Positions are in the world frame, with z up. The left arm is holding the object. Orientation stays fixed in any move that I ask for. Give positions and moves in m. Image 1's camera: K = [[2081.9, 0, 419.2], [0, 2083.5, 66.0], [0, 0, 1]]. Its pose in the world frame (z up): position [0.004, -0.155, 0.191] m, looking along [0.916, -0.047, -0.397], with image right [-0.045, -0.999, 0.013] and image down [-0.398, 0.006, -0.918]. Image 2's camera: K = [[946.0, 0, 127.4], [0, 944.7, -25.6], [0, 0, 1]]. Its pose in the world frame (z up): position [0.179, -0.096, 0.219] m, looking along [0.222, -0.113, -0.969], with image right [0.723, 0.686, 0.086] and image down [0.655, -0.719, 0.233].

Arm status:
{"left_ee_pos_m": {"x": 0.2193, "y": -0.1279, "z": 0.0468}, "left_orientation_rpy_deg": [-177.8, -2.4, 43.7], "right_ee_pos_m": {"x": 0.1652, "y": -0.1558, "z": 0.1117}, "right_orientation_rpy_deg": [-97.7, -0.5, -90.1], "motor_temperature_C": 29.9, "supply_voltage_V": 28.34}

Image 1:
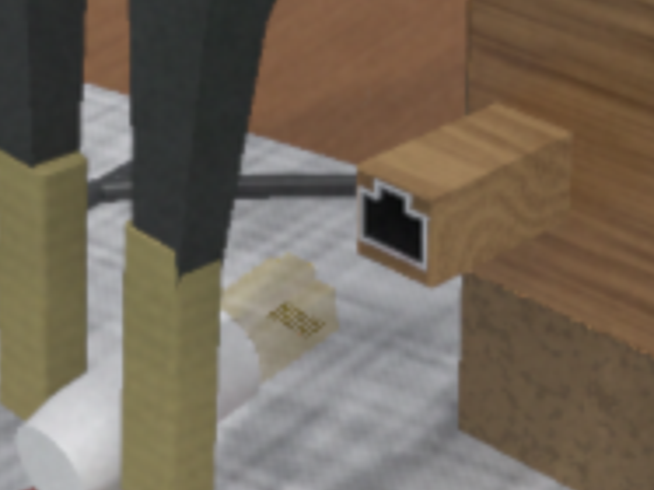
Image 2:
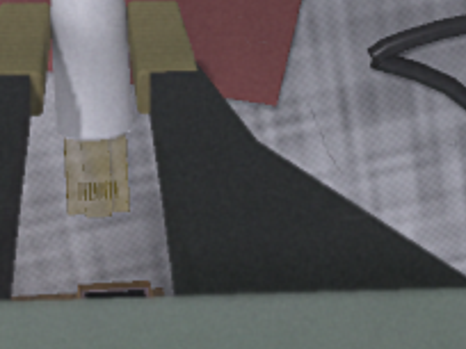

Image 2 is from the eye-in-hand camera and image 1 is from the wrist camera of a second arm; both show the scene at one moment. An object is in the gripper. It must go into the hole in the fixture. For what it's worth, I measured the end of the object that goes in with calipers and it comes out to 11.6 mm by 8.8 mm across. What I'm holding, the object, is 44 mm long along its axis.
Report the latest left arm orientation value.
[-177.8, -2.4, 43.7]

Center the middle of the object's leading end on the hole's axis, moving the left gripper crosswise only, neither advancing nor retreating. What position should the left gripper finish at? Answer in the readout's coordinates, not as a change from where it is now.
{"x": 0.2214, "y": -0.1258, "z": 0.0479}
